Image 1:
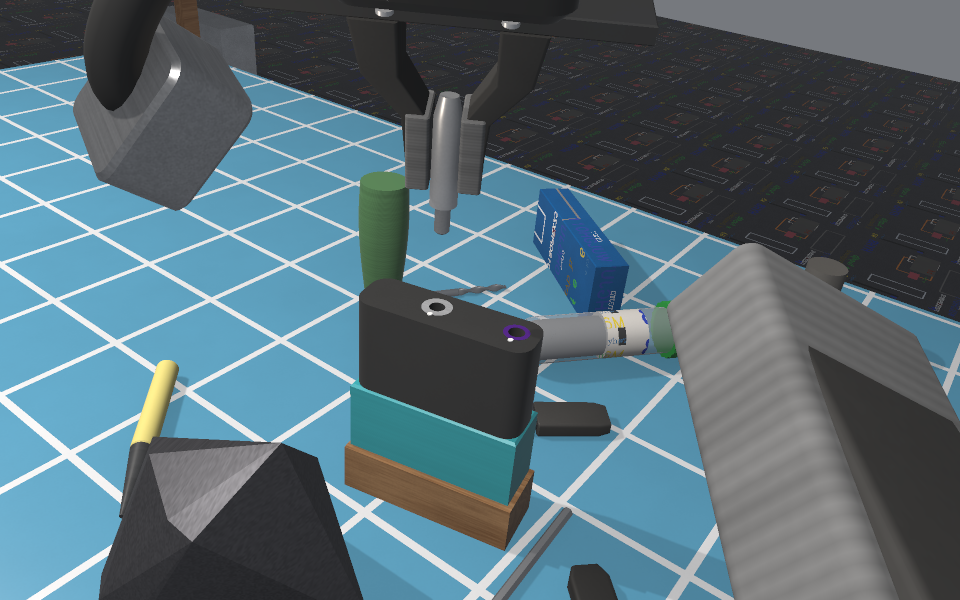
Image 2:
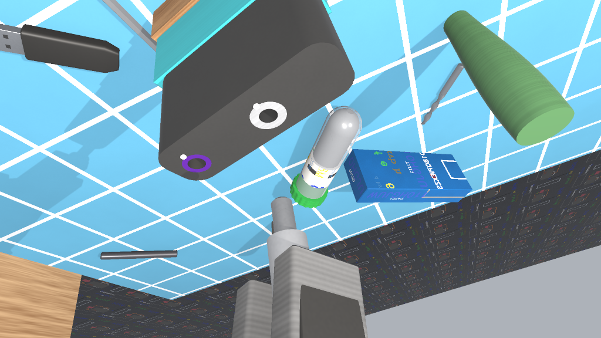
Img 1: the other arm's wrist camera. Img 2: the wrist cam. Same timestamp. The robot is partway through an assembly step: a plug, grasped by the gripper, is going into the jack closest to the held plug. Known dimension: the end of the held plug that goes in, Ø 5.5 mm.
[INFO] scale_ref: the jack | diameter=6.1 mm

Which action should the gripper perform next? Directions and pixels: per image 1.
Swing the plug's back end 2.5° away from the camera, pivoting on its tip. Move the plug 1 mm away from the camera. Then guide it straight in.
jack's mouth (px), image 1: (437, 307)
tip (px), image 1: (441, 232)
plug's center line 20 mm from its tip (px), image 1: (444, 179)
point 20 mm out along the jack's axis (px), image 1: (440, 259)
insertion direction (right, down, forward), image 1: [-0.08, 0.85, 0.52]
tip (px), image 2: (281, 200)
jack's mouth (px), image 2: (268, 115)
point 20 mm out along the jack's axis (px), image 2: (278, 165)
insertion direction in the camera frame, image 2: [-0.19, -0.79, 0.58]
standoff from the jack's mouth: 32 mm
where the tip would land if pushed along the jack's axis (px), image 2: (264, 114)
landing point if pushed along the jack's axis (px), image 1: (436, 308)

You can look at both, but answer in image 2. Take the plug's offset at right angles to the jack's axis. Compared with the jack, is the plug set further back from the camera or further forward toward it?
Further forward

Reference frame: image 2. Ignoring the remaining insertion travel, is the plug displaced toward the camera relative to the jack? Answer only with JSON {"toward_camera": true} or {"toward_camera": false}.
{"toward_camera": true}
